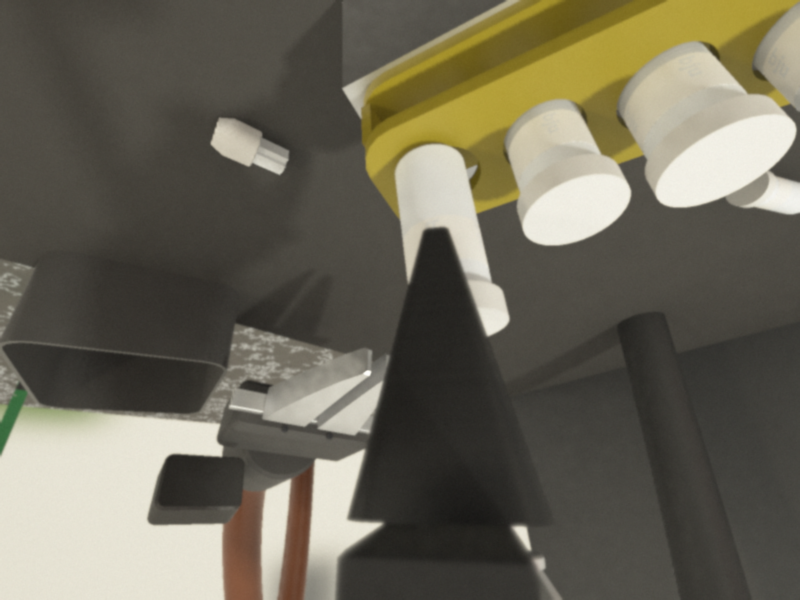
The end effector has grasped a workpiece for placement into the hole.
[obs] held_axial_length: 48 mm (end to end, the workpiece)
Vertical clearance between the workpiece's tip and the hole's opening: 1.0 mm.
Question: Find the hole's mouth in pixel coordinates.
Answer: [443, 177]

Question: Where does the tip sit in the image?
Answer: [429, 169]

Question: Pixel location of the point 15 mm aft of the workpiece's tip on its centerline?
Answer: [436, 212]

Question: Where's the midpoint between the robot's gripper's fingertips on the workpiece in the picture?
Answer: [441, 270]

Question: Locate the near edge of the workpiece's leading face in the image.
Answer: [424, 145]

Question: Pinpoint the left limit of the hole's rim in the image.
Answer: [407, 185]

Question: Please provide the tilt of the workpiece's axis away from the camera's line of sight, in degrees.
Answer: 47°

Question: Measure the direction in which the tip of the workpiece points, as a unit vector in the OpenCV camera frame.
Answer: [-0.10, -0.90, 0.42]

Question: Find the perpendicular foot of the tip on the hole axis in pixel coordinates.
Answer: [444, 180]

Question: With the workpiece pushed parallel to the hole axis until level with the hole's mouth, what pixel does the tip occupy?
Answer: [428, 166]

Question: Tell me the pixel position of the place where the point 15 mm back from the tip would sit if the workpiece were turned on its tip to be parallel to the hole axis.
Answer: [435, 209]

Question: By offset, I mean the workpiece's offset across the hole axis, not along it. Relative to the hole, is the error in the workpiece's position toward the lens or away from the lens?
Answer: Toward the lens

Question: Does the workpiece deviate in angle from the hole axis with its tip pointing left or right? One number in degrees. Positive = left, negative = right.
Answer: 0

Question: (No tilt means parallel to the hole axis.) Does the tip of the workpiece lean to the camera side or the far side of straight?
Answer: It leans to the camera side, by 5°.

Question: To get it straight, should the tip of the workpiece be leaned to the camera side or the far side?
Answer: Lean it 5° to the far side.
